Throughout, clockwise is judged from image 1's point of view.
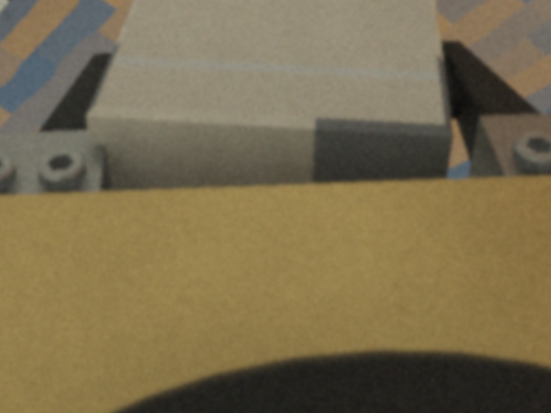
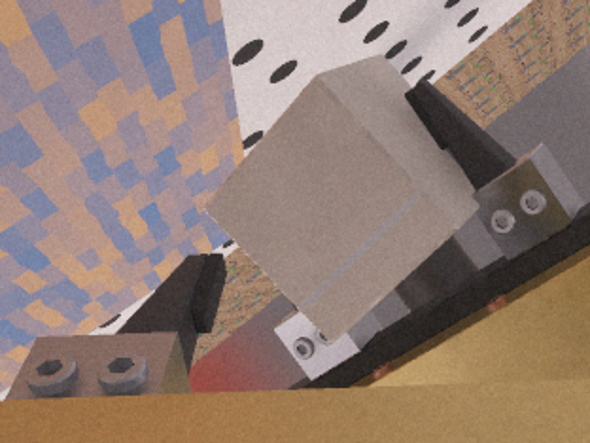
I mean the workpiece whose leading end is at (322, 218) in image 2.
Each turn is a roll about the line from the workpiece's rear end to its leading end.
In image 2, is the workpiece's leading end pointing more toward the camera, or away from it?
Toward

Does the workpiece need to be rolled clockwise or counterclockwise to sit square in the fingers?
Counterclockwise
